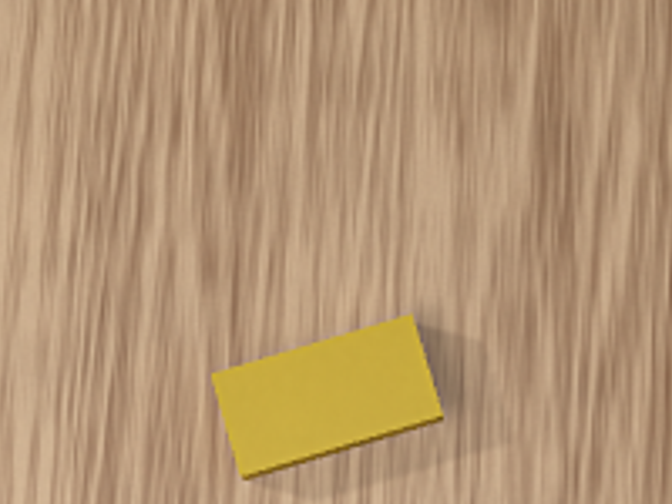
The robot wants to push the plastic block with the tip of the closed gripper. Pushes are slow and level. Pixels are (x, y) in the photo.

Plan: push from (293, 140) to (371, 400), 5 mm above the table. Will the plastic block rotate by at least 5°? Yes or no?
Yes
